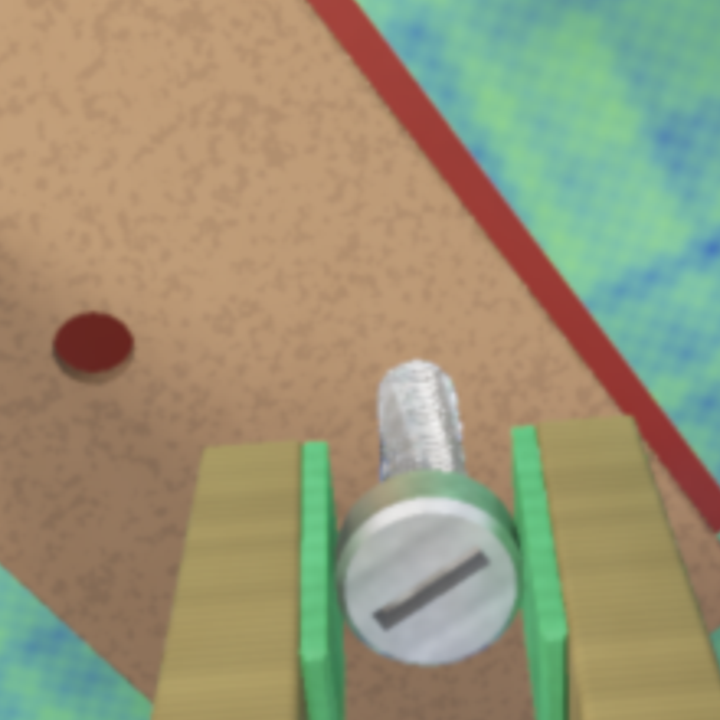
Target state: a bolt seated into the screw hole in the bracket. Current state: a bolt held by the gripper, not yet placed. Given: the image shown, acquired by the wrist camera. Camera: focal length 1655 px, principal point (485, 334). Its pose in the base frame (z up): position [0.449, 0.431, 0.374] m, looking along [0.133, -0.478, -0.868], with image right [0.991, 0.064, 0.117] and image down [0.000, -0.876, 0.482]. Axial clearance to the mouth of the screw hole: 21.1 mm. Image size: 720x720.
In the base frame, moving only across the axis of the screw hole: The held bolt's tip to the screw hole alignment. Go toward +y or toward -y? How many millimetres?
6 mm -y
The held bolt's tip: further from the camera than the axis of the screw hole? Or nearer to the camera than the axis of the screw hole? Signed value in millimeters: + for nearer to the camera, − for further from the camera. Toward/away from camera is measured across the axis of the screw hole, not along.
+3
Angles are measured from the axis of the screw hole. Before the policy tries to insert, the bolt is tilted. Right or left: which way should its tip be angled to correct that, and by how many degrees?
Left, 8 degrees
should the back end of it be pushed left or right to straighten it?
right
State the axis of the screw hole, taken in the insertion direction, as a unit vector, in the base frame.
[-0.09, -0.07, -0.99]
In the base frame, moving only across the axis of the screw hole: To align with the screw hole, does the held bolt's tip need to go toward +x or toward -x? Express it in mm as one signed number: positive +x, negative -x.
-20
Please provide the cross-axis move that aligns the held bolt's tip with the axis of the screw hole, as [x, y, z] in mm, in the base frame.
[-20.1, -5.7, 2.1]
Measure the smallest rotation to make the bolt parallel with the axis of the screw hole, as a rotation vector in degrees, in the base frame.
[4, 8, -1]
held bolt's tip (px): (416, 395)
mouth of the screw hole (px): (93, 348)
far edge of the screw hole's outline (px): (101, 383)
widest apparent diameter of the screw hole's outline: 83 px
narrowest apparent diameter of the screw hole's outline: 72 px
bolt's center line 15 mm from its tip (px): (424, 504)
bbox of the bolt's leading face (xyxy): [378, 360, 454, 430]
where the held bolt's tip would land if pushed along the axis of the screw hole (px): (368, 267)
